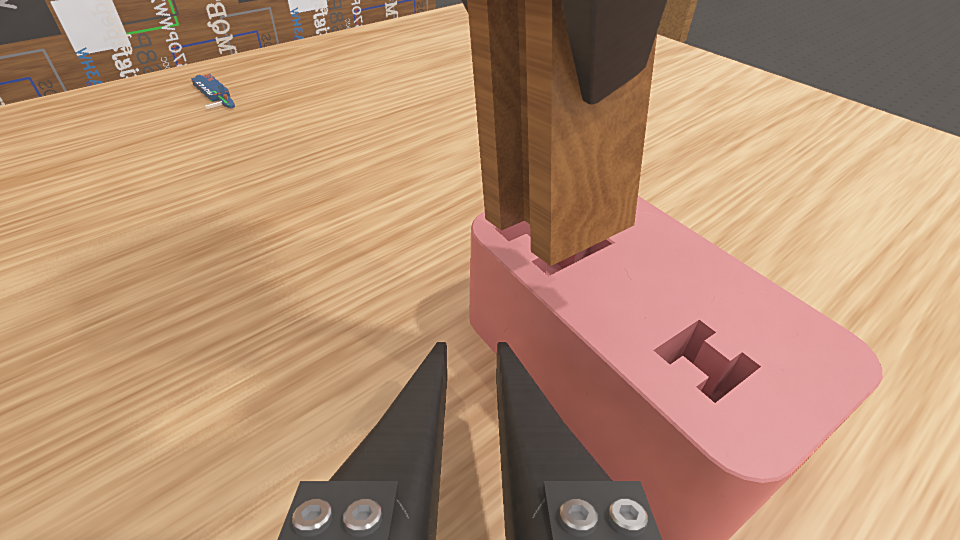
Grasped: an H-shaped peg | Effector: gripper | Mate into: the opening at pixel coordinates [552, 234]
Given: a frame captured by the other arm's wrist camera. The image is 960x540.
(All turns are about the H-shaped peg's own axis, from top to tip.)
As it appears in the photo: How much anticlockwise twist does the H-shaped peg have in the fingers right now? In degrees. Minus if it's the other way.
0
